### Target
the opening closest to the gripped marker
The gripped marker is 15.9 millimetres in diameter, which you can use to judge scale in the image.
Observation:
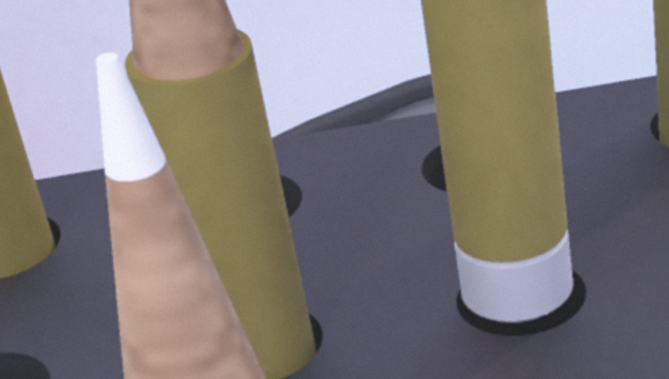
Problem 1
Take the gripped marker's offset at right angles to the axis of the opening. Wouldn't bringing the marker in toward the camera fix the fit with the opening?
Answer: No
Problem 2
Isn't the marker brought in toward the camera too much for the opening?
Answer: Yes
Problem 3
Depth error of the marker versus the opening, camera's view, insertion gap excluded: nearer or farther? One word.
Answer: nearer
